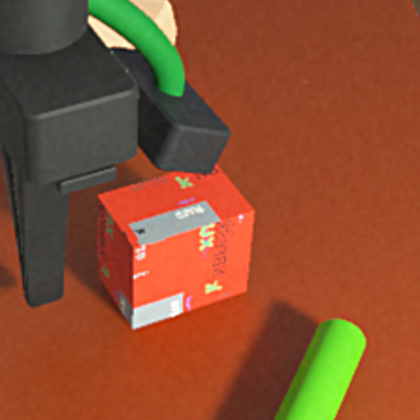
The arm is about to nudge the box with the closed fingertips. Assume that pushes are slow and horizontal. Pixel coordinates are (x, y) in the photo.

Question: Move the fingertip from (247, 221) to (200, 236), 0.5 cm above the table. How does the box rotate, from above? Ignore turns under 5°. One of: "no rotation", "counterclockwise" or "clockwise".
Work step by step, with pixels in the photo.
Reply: In the photo, it goes mostly left.
The center of mass is at (173, 244). Projected to the push's height, it's at (172, 276).
The push's line passes above the center of mass.
Pushing left, above the center of mass, turns it counterclockwise.
Answer: counterclockwise
